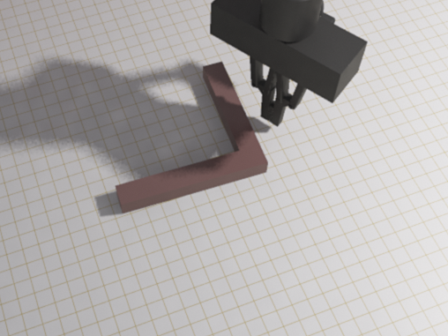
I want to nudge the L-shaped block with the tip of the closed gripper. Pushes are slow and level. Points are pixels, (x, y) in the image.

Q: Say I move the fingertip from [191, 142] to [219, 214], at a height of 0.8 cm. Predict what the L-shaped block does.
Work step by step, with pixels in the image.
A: In the image, it goes mostly down.
The center of mass is at [209, 147].
The push's line passes left of the center of mass.
Pushing down, left of the center of mass, turns it counterclockwise.
Answer: It slides, and turns counterclockwise by about 15° (seen from above).
